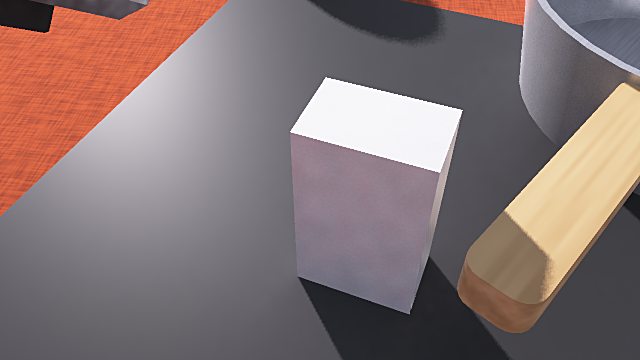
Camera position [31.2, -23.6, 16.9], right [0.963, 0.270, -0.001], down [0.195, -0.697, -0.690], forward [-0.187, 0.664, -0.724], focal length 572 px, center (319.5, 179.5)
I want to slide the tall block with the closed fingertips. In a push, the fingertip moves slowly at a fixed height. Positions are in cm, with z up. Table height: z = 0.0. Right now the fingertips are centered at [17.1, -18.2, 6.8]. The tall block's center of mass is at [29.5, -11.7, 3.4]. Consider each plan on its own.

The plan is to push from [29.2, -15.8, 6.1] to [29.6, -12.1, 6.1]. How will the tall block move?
It starts to tip over.

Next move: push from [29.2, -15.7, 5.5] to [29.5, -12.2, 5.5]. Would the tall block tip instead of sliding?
Yes.
